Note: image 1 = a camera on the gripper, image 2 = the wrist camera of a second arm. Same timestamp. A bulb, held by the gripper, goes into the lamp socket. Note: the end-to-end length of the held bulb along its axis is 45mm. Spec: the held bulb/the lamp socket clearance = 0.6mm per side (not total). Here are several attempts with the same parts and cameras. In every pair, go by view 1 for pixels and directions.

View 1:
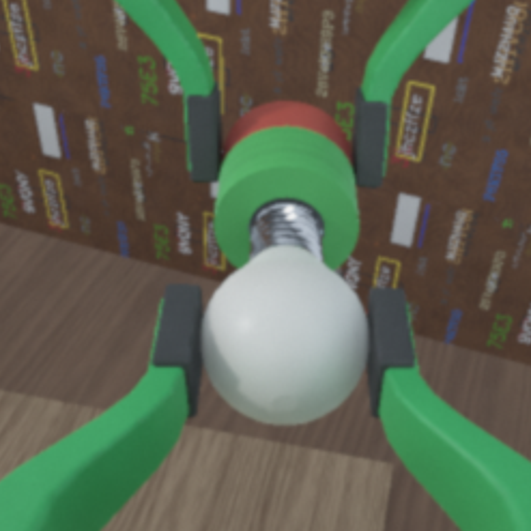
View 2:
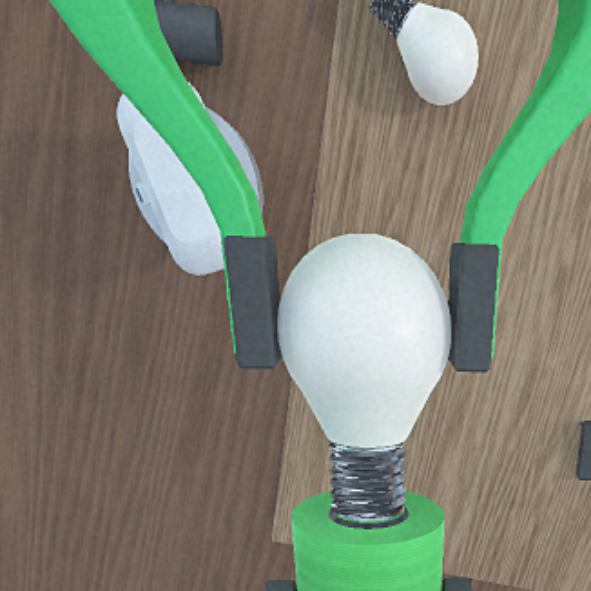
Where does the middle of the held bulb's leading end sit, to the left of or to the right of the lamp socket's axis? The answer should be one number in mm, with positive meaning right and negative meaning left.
0.0
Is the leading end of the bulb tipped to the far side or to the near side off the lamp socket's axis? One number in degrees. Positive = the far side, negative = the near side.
0.0
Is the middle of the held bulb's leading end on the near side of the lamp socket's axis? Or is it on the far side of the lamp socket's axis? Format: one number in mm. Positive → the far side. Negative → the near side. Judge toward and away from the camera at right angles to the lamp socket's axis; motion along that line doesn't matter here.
0.0
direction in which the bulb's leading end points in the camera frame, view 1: [-0.05, -0.69, 0.72]

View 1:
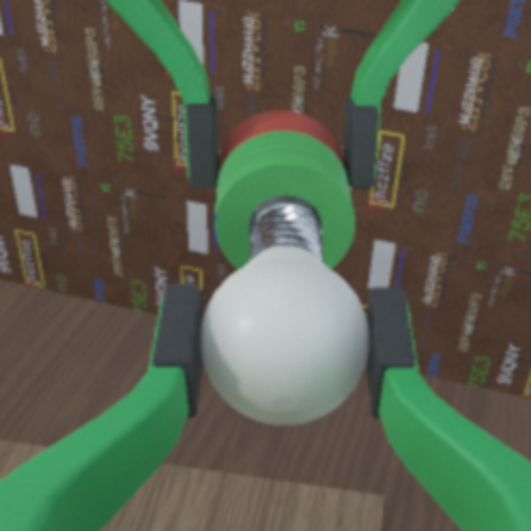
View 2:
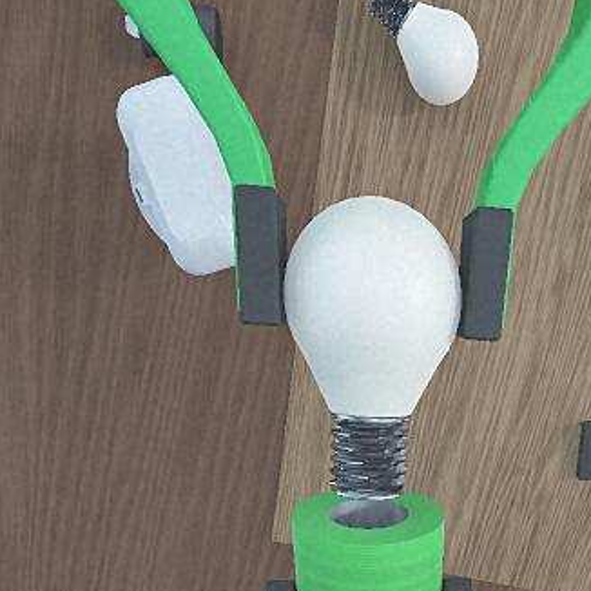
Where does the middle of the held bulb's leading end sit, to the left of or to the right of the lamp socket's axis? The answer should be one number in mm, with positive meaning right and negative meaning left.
0.2
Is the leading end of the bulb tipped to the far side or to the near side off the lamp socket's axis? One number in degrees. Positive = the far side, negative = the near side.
-4.5
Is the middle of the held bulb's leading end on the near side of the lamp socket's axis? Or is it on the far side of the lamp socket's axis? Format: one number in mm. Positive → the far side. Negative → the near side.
-2.5
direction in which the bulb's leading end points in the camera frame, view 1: [-0.05, -0.69, 0.72]

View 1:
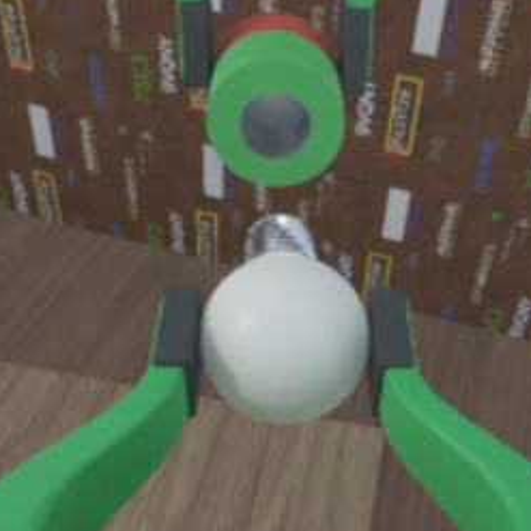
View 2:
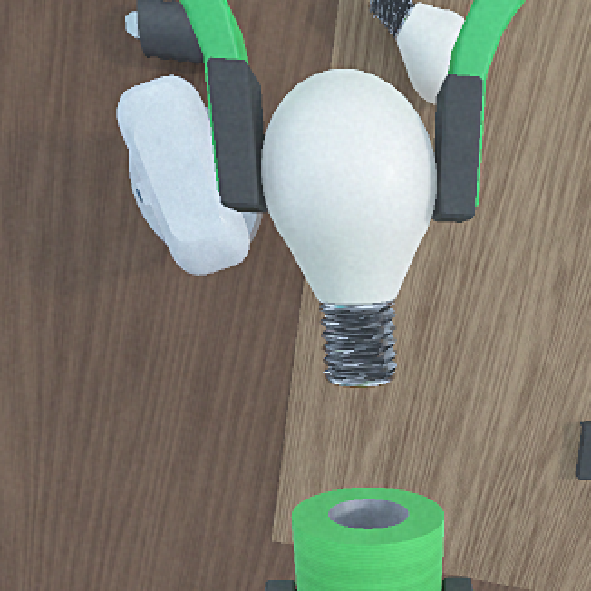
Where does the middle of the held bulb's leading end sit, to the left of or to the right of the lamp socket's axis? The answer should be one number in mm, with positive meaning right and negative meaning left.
1.1
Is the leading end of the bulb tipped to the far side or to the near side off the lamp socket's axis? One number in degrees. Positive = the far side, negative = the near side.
4.6
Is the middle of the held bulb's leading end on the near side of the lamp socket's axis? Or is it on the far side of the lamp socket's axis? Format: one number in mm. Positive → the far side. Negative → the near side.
14.0
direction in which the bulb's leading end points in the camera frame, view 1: [-0.10, -0.61, 0.79]

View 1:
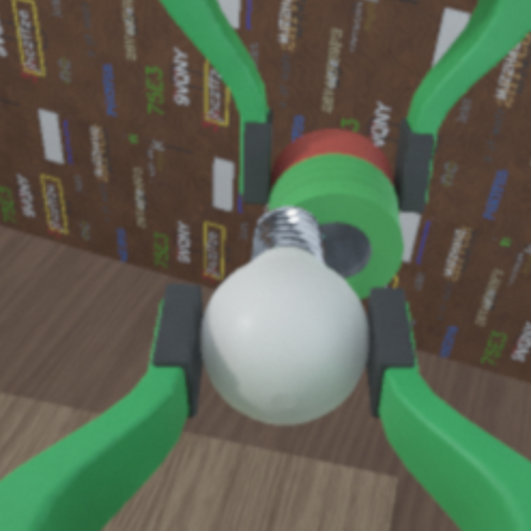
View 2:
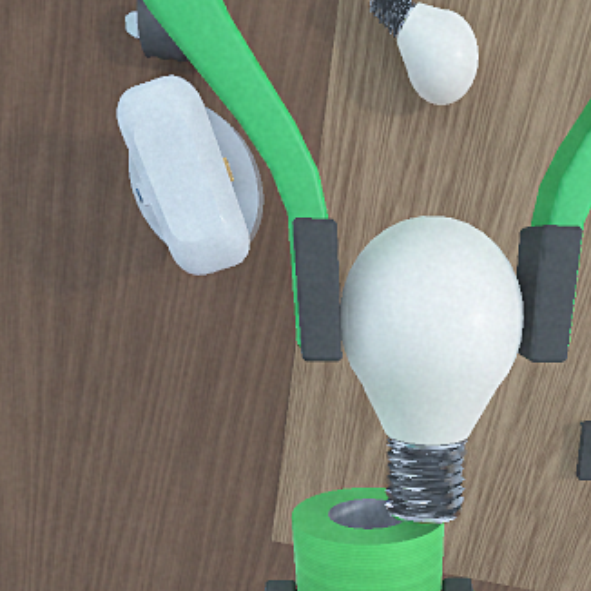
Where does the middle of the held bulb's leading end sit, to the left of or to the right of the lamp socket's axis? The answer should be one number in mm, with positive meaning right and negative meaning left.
-9.3
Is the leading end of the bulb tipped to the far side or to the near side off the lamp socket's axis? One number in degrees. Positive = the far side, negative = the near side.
1.0
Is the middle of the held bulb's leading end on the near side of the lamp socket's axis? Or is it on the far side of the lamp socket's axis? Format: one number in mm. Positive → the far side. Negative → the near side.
-6.7
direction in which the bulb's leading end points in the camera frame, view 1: [-0.04, -0.67, 0.74]
